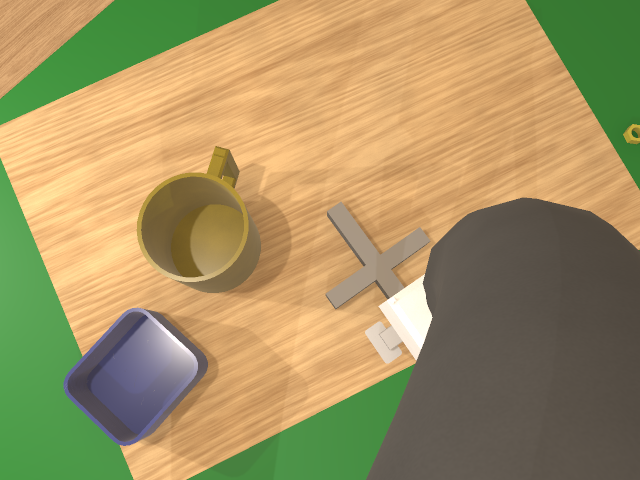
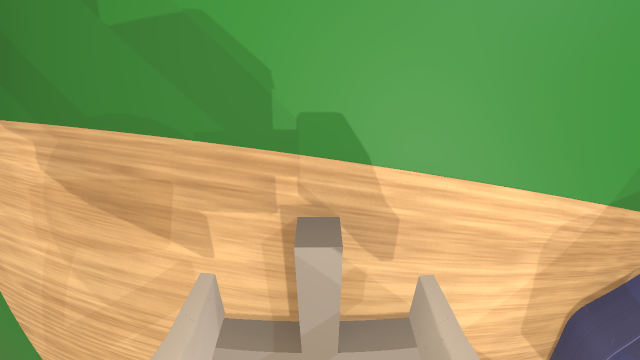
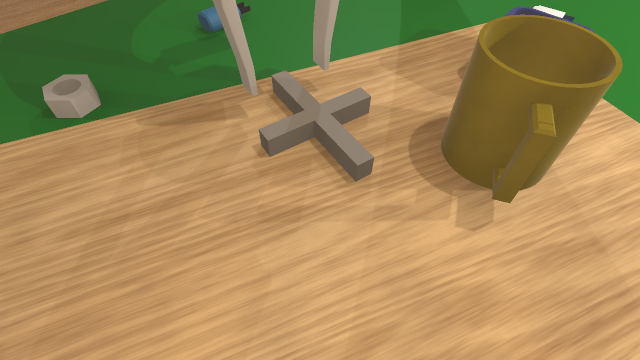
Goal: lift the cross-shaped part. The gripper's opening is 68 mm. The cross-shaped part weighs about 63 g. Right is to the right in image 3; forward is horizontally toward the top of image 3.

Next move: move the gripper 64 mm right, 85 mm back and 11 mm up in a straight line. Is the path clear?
Yes
